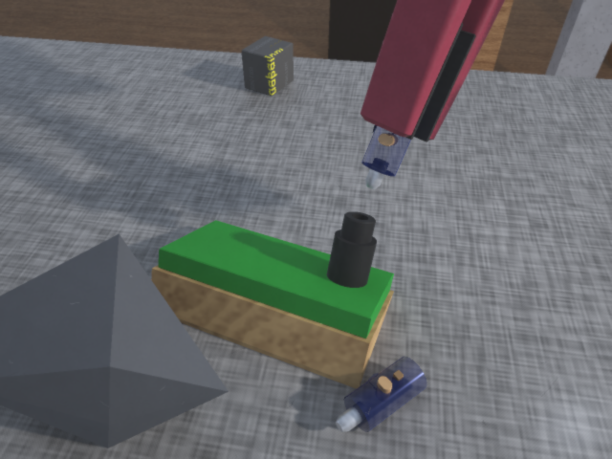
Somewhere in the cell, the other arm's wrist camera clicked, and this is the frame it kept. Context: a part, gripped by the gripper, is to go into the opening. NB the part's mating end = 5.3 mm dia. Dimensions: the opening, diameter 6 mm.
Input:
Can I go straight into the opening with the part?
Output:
Not yet. Tilt the part's tail end 10.5 degrees left, pivoting on its leading end. Shift the part 1.3 mm left. Then slide it straight in.

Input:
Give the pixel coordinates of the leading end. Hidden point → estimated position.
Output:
[370, 187]

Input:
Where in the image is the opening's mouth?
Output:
[360, 216]

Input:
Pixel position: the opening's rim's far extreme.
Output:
[360, 214]

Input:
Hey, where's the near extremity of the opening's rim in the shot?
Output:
[359, 219]

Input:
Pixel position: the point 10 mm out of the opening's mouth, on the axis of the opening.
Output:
[366, 189]

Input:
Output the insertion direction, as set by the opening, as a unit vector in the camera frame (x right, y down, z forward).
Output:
[-0.16, 0.92, 0.36]

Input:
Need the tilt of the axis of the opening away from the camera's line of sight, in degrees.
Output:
72.3 degrees

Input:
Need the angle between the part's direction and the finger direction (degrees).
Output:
0.0 degrees

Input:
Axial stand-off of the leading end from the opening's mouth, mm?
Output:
11.0 mm

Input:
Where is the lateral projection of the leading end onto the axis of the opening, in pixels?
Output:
[366, 186]

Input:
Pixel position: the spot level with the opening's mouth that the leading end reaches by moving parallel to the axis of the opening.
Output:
[363, 217]

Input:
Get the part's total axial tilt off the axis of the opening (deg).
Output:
10.7 degrees
